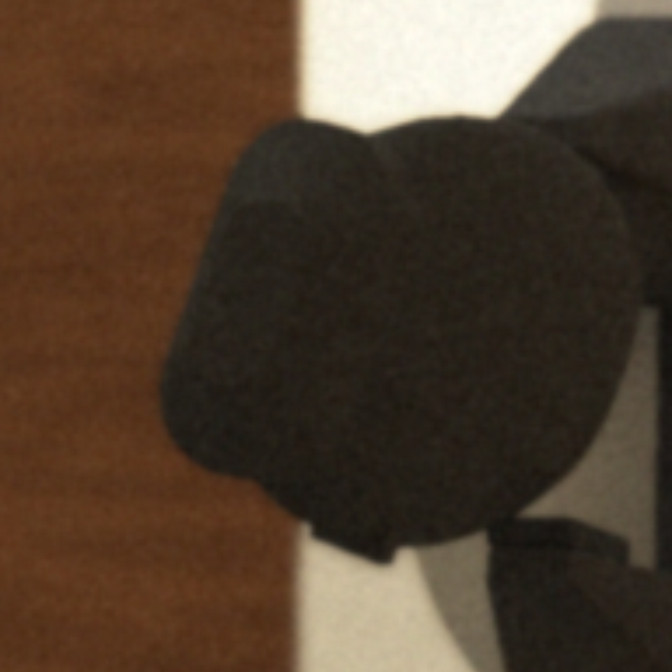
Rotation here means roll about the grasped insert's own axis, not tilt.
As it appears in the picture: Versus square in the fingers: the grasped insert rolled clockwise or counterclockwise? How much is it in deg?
Clockwise, 20°
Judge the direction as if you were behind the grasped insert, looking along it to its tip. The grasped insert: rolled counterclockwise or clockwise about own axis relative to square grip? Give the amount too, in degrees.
Counterclockwise, 20°
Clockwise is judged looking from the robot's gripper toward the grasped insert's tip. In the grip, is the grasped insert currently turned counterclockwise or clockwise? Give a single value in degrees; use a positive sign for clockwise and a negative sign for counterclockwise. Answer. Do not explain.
-20
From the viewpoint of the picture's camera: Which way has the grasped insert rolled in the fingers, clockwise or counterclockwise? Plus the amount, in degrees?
Clockwise, 20°
